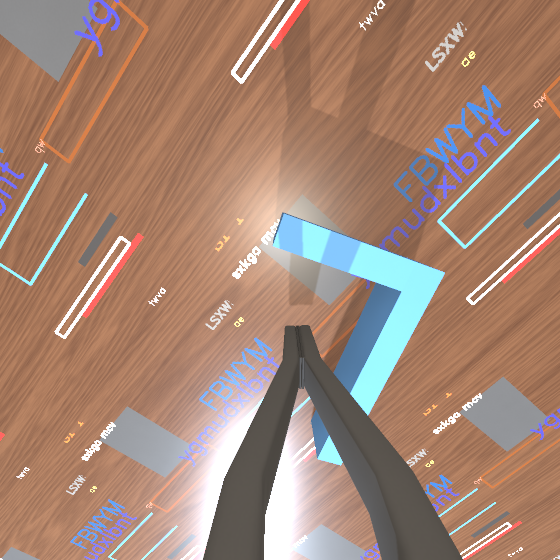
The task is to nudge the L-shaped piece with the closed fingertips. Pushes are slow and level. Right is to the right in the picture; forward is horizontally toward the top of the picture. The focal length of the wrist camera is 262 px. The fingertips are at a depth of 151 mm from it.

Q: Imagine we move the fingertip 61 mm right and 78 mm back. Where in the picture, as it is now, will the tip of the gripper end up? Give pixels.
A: (387, 445)

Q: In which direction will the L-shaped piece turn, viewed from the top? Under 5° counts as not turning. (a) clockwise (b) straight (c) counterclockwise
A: c
